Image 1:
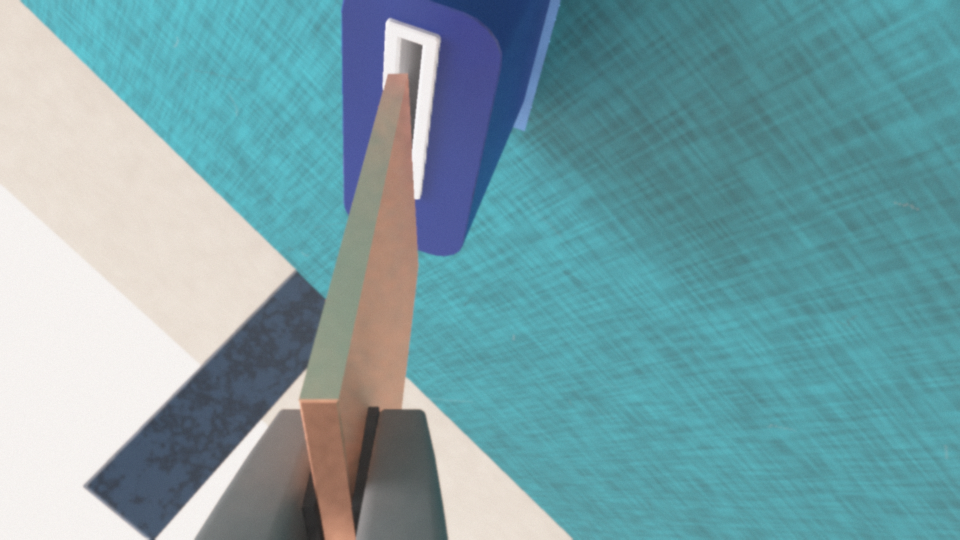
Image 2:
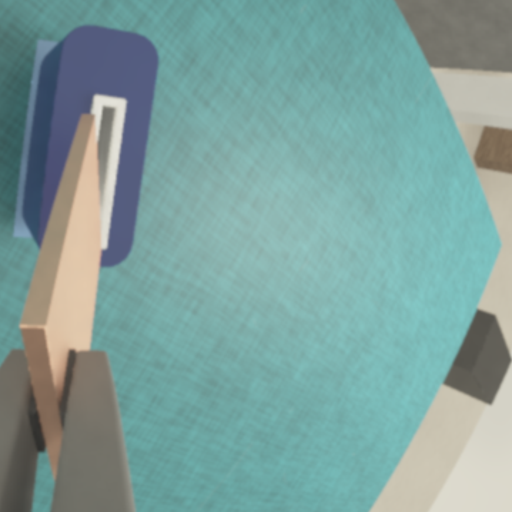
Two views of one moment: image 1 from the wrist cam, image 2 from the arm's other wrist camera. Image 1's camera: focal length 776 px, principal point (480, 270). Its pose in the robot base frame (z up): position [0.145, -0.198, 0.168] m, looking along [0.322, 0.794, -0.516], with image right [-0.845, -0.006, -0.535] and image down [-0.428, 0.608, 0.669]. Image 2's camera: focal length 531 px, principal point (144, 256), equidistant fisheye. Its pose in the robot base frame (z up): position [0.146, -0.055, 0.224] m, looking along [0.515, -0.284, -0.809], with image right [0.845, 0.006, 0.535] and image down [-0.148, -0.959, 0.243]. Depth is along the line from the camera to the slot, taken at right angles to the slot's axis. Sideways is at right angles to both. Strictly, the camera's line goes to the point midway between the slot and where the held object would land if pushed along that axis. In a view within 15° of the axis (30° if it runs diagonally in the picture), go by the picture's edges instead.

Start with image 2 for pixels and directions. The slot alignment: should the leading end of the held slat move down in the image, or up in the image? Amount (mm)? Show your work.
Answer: Tip at (92, 183), slot at (100, 173)
Gap along the axis ≈ 16.6 mm
Pushed straight in, it lands at (81, 178)
Its miss has a component of 4.3 px down in the image
Scale that way ≈ 2.92 px/mm
Offset = 4.3 / 2.92 = 1.5 mm
So: Up, 1.5 mm
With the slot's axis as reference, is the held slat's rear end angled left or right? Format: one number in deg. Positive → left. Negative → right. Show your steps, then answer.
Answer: Tip at (92, 183)
50 mm back along its center line: (74, 281)
If it were straight, that would be at (141, 206)
The difference has a component of 63.2 px left
At about 4.34 px/mm, that's 63.2 / 4.34 = 14.6 mm
Its rear end leans asin(14.6 / 50) = 17° that way, so its tip points right
So: 17
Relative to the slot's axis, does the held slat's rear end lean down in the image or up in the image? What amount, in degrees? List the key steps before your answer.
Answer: Tip at (92, 183)
50 mm back along its center line: (74, 281)
If it were straight, that would be at (141, 206)
The difference has a component of 75.5 px down in the image
At about 4.36 px/mm, that's 75.5 / 4.36 = 17.3 mm
Its rear end leans asin(17.3 / 50) = 20° that way, so its tip points up in the image
So: Down, 20°
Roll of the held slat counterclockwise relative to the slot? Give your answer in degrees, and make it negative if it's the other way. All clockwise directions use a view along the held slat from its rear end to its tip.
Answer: 12
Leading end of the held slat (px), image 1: (404, 176)
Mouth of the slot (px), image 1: (404, 122)
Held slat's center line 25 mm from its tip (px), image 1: (393, 240)
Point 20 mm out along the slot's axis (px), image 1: (370, 185)
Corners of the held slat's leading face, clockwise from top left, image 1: (387, 73), (408, 73), (418, 265), (401, 265)
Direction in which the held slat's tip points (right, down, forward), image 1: [0.00, -0.57, 0.82]
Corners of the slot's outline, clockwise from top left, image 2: (102, 105), (116, 107), (98, 239), (85, 238)
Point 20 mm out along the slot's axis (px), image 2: (115, 178)
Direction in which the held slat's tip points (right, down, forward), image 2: [0.00, -0.57, 0.82]
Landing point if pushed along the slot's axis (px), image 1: (431, 124)
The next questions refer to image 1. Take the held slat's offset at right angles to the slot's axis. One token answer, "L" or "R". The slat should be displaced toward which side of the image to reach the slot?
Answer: L
